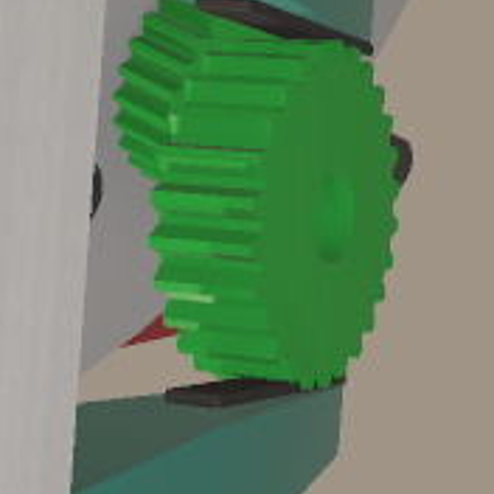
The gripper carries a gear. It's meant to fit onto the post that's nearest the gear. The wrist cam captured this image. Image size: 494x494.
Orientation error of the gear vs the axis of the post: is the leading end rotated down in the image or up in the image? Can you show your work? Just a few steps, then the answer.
Leading end at (240, 208)
10 mm back along its center line: (335, 216)
If it were straight, that would be at (320, 251)
The difference has a component of 37.9 px up in the image
At about 10.62 px/mm, that's 37.9 / 10.62 = 3.6 mm
Its rear end leans asin(3.6 / 10) = 21° that way, so its leading end points down in the image
Answer: Down
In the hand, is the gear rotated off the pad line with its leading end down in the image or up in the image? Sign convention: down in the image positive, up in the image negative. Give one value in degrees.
0
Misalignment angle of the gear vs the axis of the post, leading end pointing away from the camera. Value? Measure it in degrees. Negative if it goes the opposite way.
-3
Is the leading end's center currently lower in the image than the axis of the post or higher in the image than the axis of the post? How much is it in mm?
7.1 mm higher
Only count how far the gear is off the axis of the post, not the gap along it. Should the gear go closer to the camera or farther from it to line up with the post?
Closer
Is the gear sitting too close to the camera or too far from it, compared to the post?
Too far
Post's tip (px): (74, 201)
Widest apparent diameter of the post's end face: 74 px
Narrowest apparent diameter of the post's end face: 48 px
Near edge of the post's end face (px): (52, 190)
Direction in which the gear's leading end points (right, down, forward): [-0.95, -0.09, 0.29]
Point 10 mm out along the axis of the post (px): (149, 244)
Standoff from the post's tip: 13.6 mm
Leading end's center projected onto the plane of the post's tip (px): (138, 154)
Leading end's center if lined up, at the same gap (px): (178, 260)
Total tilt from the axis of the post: 21 deg
